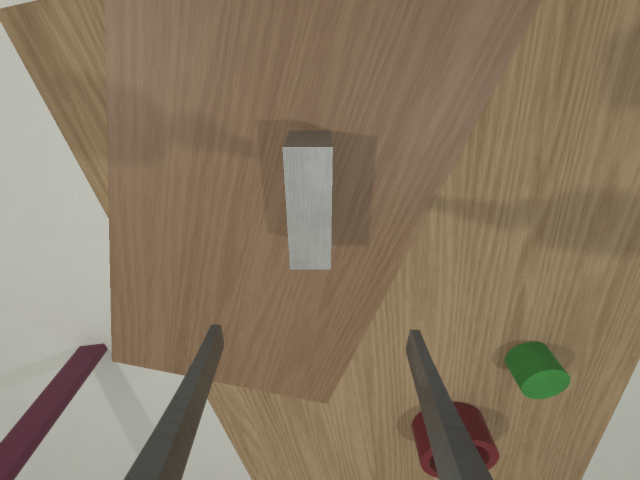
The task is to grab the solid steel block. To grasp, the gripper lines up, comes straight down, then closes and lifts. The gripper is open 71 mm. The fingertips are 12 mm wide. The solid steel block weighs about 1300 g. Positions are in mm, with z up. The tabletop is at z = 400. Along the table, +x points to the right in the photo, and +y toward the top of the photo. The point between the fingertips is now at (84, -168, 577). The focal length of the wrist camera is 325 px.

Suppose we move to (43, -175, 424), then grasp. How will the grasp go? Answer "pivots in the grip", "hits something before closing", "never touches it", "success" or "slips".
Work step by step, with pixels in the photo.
Open fingertips: (223, 195) and (312, 198)
Their height above the table: 24 mm
Way in: a finger hits the solid steel block at (314, 206).
Answer: hits something before closing

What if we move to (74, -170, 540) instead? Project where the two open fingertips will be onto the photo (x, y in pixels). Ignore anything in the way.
(223, 279) and (369, 283)

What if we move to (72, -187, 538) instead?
(225, 304) and (363, 307)

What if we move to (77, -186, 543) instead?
(232, 308) and (374, 312)
